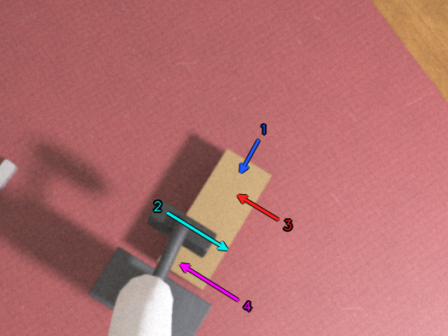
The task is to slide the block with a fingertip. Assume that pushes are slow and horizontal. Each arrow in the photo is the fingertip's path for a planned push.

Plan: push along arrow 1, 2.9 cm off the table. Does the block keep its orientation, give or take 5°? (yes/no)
yes
